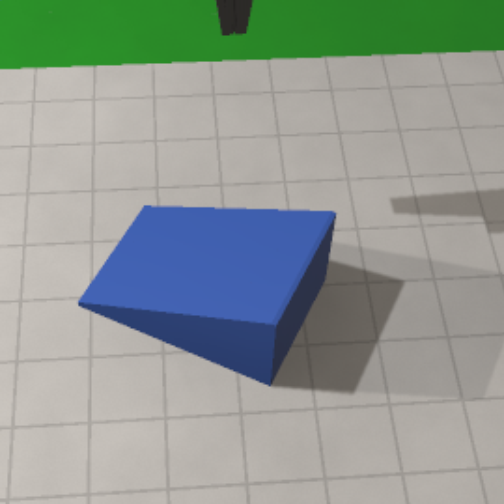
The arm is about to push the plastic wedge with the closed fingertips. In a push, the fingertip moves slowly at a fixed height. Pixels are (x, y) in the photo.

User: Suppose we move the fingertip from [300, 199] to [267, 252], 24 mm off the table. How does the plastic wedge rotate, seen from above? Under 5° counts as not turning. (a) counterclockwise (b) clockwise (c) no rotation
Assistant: b
